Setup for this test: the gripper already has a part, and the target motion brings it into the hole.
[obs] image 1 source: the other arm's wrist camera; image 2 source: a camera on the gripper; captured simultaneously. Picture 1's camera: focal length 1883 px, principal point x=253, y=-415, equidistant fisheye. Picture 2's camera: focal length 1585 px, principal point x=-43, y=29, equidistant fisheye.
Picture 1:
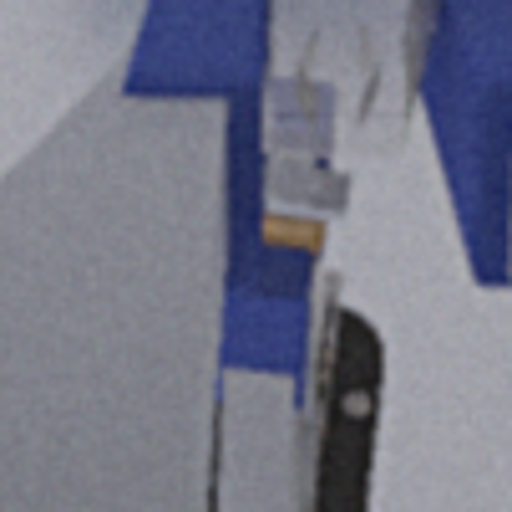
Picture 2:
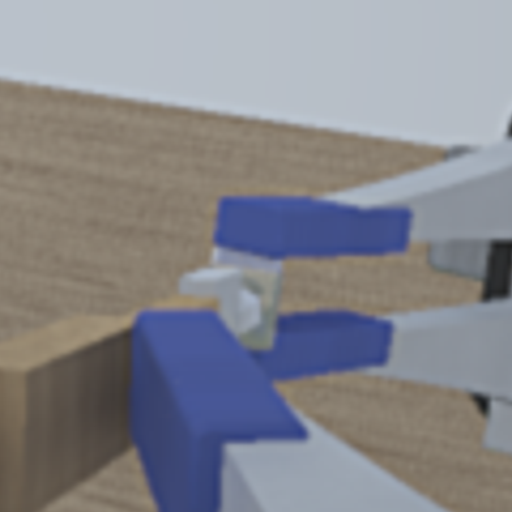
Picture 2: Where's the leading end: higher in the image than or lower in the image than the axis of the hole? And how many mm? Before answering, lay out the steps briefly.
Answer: Leading end at x=241, y=309, hole at x=241, y=307
Gap along the axis ≈ 23.5 mm
Pushed straight in, it lands at x=244, y=284
Its miss has a component of 22.7 px up in the image
Scale that way ≈ 6.7 px/mm
Offset = 22.7 / 6.7 = 3.4 mm
Answer: 3.4 mm higher
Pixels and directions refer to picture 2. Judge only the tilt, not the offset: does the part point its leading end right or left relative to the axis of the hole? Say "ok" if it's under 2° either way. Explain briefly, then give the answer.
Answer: Leading end at x=241, y=309
50 mm back along its center line: x=135, y=365
If it were straight, that would be at x=233, y=386
The difference has a component of 99.2 px left
At about 9.79 px/mm, that's 99.2 / 9.79 = 10.1 mm
Its rear end leans asin(10.1 / 50) = 12° that way, so its leading end points right
Answer: right
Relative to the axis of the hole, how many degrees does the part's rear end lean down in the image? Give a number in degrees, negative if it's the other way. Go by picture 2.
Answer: -2
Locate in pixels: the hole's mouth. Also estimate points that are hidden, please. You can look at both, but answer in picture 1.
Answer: x=335, y=99
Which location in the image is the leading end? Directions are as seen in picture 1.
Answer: x=290, y=176
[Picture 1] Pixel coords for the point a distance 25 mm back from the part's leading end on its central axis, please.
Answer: x=286, y=194
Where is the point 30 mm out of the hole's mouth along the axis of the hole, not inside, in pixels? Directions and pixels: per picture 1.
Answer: x=323, y=195
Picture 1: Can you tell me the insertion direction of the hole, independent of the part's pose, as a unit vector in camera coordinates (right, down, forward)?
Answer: [0.00, -0.57, -0.82]
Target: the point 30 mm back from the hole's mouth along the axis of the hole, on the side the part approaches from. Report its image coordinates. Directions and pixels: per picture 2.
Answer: x=237, y=343
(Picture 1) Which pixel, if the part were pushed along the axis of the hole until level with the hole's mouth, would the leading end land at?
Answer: x=295, y=98
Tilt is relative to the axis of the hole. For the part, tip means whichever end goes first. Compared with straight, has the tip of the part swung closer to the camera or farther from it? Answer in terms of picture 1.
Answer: closer
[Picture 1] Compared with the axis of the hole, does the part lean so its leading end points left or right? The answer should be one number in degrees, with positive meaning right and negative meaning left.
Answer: +1
